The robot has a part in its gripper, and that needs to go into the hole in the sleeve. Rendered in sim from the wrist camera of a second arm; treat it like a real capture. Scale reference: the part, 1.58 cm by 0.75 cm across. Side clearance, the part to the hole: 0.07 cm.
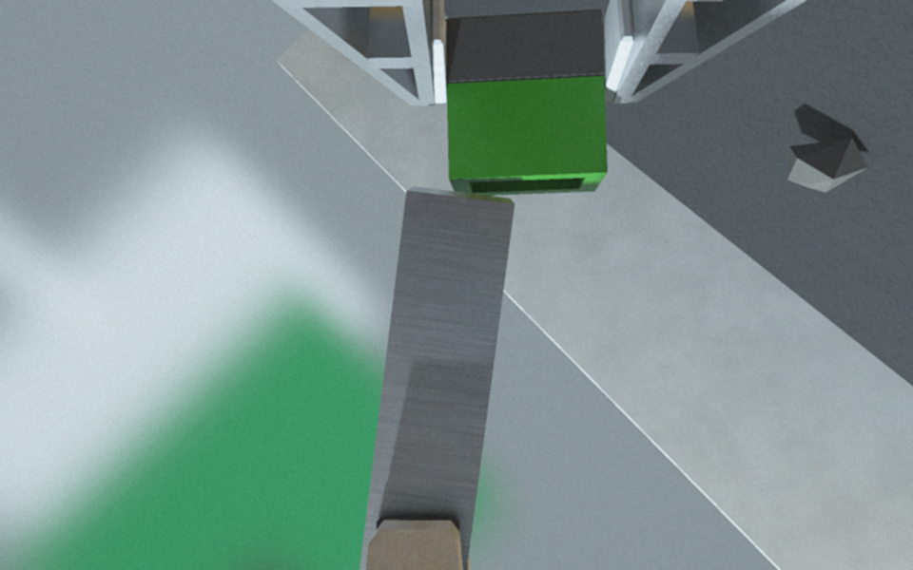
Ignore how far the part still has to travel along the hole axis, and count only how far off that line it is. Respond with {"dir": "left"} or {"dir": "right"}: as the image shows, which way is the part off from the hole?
{"dir": "left"}

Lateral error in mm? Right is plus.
-9.7 mm

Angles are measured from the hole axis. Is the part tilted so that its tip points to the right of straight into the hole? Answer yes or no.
yes

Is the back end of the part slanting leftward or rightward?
It slants leftward.

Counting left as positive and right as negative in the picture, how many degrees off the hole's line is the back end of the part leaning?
9°

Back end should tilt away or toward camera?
toward

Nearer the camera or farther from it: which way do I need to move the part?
Farther from it.

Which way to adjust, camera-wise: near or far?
Far.
